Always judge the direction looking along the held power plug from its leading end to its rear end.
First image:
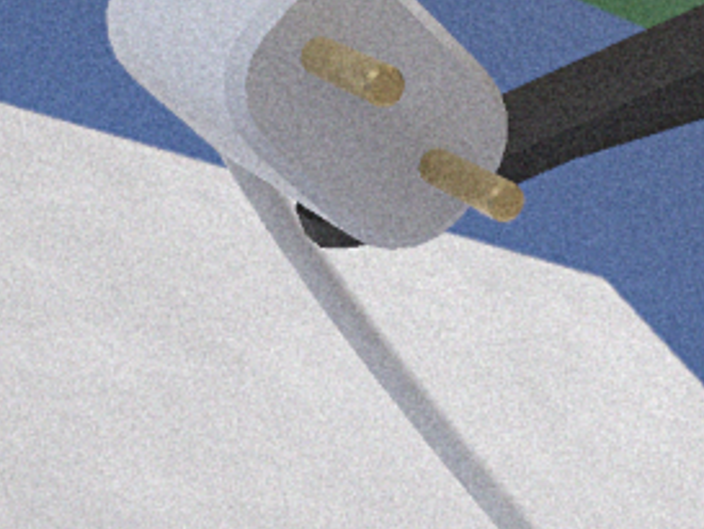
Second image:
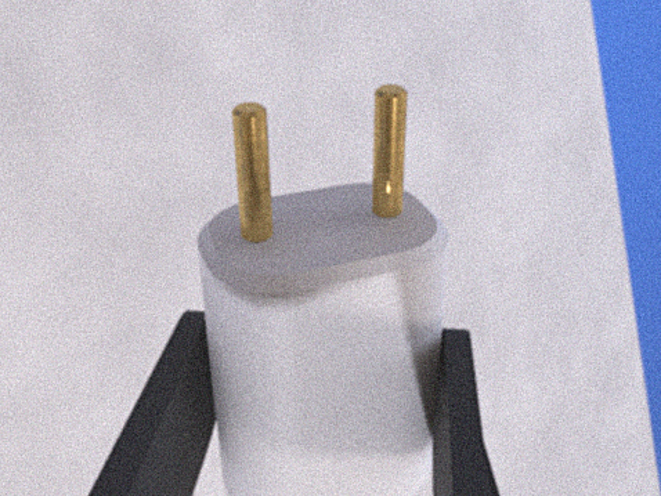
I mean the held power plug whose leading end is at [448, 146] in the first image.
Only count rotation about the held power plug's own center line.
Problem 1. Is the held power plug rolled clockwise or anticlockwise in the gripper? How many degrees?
26° anticlockwise

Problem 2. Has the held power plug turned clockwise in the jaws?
no
